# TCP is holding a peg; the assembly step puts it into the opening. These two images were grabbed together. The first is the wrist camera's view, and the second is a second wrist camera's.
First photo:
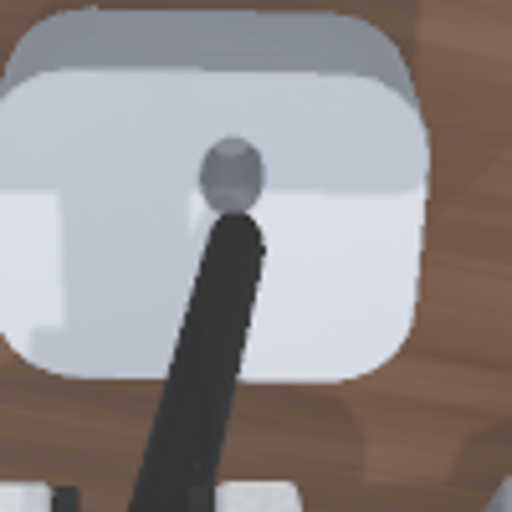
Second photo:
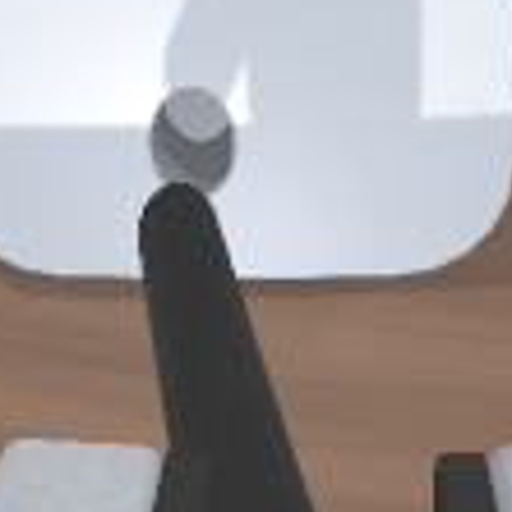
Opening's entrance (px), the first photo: (232, 178)
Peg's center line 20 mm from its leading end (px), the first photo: (212, 342)
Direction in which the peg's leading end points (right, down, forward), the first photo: [0.15, -0.49, 0.86]
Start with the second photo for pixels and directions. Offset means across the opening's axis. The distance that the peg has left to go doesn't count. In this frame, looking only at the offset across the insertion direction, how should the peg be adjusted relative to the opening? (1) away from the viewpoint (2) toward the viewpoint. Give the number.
2
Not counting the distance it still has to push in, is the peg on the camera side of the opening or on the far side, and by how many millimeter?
On the far side, 1.3 mm.
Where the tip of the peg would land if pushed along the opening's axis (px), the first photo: (233, 169)
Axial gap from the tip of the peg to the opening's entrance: 21.4 mm
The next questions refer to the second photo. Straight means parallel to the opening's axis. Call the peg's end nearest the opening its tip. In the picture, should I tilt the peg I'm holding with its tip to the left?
No
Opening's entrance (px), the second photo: (192, 144)
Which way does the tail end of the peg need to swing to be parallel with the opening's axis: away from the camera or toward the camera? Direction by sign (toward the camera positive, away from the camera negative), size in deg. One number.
-1.3
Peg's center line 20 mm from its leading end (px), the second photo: (203, 342)
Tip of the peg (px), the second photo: (179, 237)
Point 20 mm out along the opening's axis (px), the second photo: (181, 216)
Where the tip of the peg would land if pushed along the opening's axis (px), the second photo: (190, 157)
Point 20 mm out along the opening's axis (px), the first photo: (234, 254)
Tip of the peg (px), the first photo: (235, 250)
